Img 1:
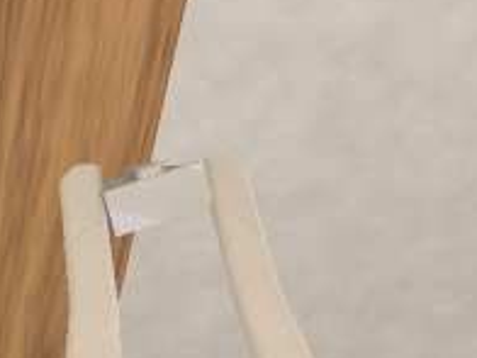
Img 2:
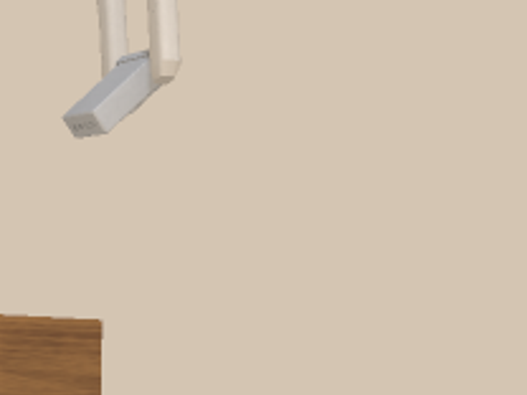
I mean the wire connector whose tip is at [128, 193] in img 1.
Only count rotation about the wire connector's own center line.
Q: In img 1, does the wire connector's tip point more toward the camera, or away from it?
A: away

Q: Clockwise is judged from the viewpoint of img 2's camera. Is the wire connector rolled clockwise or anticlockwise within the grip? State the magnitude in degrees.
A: clockwise, 13°

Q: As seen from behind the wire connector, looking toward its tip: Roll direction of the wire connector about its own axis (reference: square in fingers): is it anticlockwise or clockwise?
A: anticlockwise

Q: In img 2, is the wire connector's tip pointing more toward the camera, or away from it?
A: toward

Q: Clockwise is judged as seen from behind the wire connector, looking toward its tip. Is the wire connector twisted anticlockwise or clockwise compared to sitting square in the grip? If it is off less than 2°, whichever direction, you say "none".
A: anticlockwise
